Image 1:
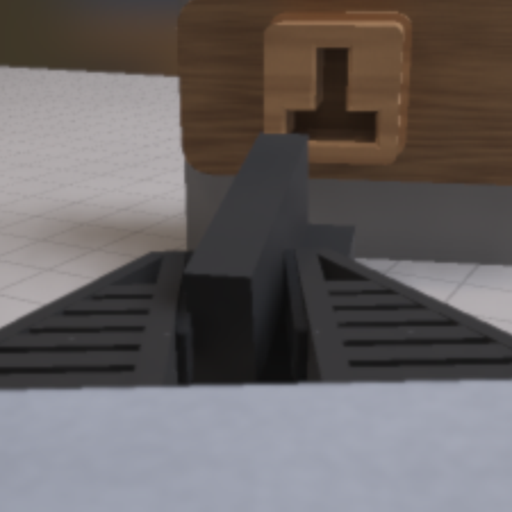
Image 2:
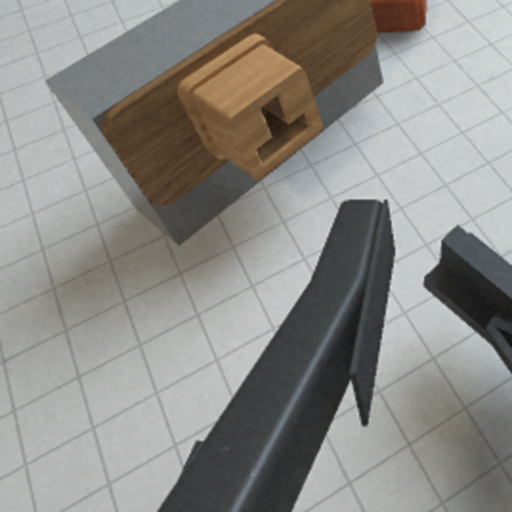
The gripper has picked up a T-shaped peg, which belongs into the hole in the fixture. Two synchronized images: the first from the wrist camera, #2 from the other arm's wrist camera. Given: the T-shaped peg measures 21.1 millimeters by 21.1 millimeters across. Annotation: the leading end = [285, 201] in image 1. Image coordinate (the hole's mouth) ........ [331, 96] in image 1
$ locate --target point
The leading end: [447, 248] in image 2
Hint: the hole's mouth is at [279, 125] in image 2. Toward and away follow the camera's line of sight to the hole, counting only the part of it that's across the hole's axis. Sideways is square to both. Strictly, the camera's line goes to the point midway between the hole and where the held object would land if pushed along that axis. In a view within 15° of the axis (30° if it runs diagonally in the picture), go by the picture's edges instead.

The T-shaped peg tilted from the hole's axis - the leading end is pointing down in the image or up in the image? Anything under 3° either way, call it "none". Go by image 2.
Up
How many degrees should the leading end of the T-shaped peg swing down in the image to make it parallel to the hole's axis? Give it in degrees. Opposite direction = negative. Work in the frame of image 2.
5.0
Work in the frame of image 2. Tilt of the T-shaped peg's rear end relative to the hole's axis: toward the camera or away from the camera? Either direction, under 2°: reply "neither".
Away
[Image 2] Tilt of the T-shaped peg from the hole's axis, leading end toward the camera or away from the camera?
Toward
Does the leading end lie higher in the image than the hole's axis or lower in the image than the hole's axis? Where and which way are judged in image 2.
Lower
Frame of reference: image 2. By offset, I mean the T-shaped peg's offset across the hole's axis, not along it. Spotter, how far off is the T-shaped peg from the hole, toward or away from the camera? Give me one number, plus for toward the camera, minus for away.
-5.6 mm
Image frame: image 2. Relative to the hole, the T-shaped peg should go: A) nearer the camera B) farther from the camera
A
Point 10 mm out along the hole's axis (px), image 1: [326, 101]
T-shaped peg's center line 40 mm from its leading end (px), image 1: [226, 350]
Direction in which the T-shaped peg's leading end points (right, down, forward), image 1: [0.18, -0.49, 0.85]
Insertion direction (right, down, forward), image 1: [0.16, -0.34, 0.93]
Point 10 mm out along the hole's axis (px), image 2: [299, 138]
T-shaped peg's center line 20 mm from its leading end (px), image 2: [498, 290]
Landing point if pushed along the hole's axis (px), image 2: [284, 137]
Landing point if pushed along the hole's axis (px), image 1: [330, 122]
